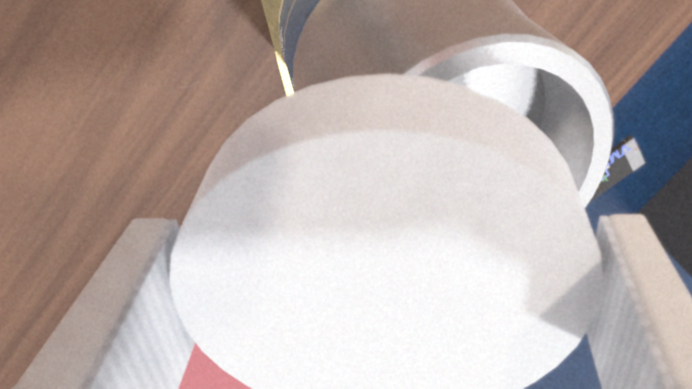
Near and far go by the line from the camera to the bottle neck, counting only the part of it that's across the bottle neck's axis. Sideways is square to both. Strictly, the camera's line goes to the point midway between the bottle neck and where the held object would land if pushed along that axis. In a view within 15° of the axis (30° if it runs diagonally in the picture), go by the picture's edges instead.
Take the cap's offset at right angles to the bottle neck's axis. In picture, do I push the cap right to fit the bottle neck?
Yes
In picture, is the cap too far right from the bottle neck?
No
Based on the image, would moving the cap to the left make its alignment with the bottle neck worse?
Yes
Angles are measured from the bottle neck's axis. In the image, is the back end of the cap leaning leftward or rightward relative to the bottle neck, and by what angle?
Leftward, 17°
